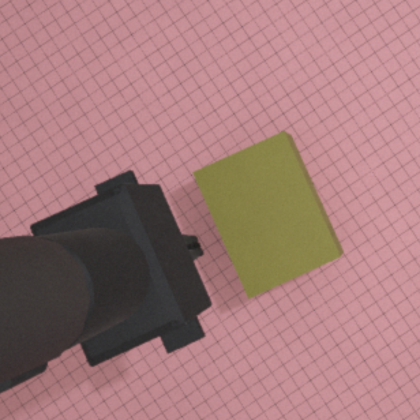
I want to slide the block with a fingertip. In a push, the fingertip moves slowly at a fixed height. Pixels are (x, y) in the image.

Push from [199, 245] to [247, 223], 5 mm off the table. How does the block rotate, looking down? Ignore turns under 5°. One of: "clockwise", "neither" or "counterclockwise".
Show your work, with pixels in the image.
In the image, it goes mostly right.
The center of mass is at [270, 213].
The push's line passes through the center of mass.
Pushing right, through the center of mass, slides it with almost no turn.
Answer: neither
